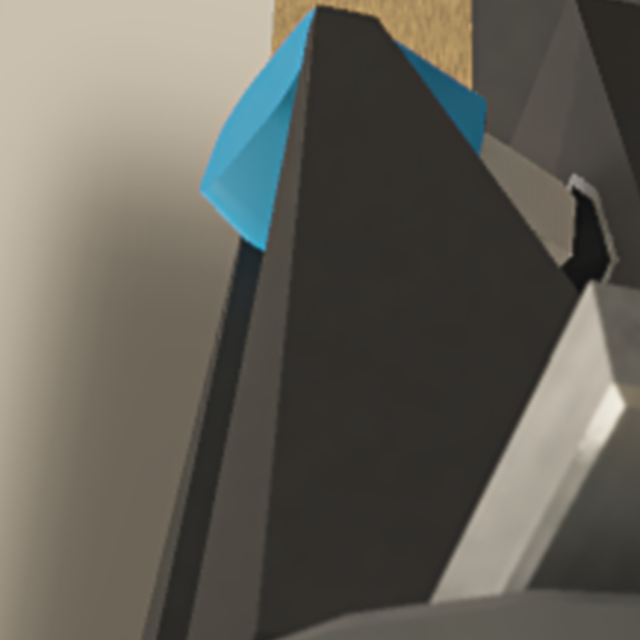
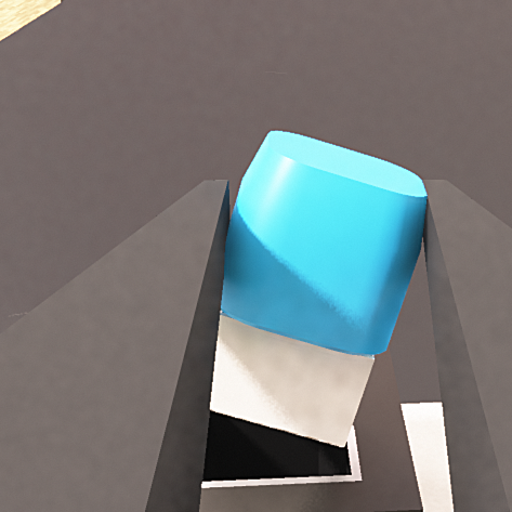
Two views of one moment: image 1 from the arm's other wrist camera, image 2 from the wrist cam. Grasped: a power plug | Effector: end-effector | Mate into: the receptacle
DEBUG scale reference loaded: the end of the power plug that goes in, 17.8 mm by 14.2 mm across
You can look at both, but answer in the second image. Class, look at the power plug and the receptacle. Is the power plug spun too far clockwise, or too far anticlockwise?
clockwise
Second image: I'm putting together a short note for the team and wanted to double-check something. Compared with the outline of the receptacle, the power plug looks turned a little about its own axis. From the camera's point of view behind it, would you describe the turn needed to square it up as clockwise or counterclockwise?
Counterclockwise
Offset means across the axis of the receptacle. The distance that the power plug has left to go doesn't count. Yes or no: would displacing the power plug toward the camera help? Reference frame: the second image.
Yes
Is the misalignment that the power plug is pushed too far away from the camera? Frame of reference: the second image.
Yes
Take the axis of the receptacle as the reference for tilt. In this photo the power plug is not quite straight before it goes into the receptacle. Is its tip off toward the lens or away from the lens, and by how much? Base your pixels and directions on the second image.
Toward the lens, 12°
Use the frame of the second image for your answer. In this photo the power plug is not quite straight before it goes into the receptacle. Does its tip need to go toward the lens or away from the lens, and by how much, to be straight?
Away from the lens, 12°
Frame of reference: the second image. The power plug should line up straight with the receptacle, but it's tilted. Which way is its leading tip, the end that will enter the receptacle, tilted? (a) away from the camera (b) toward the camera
b
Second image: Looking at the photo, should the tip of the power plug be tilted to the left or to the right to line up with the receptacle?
To the right.
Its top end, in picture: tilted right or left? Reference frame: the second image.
right
